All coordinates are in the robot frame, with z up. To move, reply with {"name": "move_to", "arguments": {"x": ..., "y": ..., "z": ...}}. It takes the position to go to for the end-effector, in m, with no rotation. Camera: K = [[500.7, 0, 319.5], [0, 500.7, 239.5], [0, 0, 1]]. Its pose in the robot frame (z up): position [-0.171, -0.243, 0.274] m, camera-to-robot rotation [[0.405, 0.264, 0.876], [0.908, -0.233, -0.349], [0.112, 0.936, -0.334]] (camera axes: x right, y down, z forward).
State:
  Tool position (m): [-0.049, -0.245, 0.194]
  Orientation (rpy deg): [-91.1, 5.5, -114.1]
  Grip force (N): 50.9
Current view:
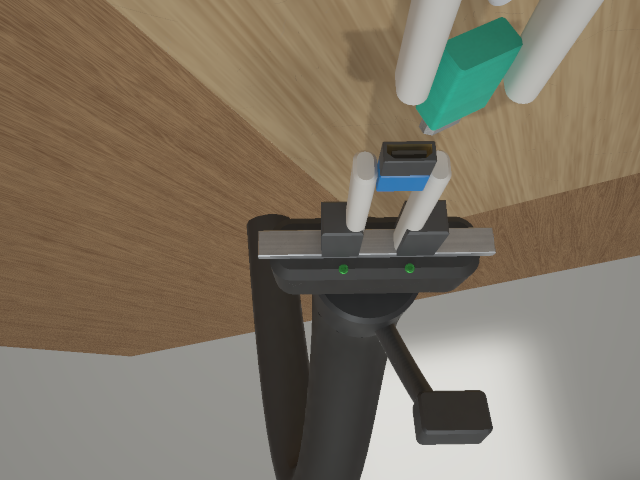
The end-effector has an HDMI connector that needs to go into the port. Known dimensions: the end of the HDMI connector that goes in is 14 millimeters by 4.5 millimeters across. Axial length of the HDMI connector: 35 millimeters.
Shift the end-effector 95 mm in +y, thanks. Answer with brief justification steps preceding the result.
Now at [-0.049, -0.245, 0.194]
Move by [0.000, 0.095, 0.000]
x: -0.049 + 0.000 = -0.049
y: -0.245 + 0.095 = -0.150
z: 0.194 + 0.000 = 0.194
=> {"name": "move_to", "arguments": {"x": -0.049, "y": -0.150, "z": 0.194}}
